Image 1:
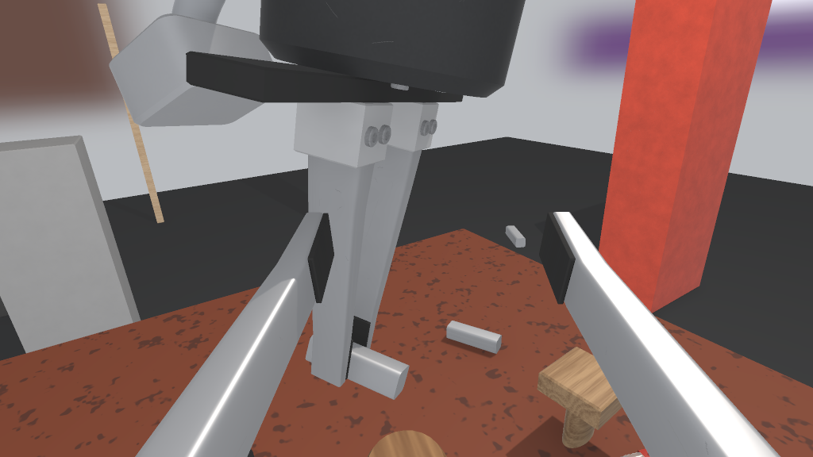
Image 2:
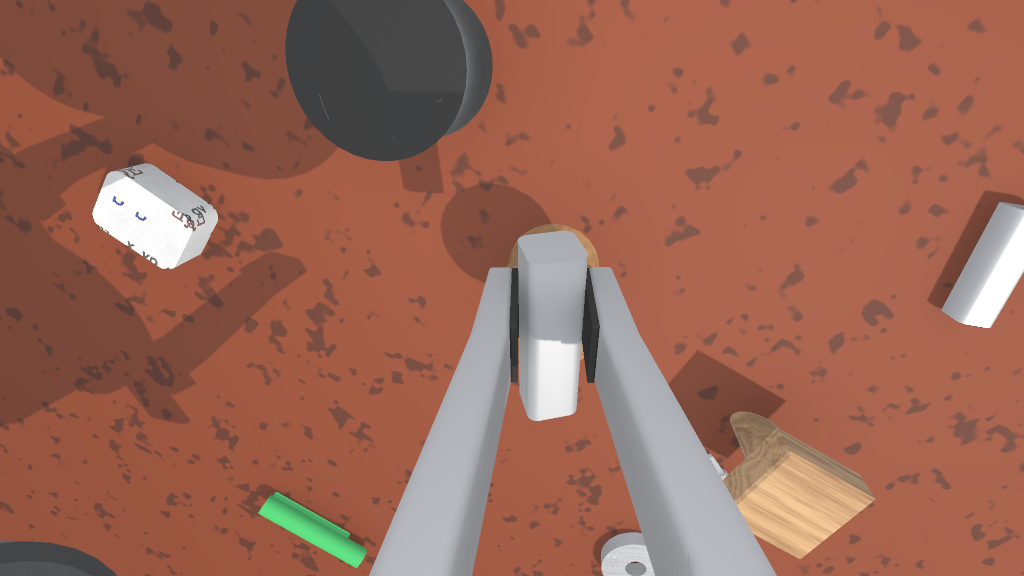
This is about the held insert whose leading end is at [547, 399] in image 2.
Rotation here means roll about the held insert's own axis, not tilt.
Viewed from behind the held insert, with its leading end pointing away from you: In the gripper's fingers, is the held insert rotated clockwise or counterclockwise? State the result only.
Counterclockwise
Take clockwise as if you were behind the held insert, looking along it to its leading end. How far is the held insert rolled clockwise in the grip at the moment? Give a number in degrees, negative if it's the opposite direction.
-14
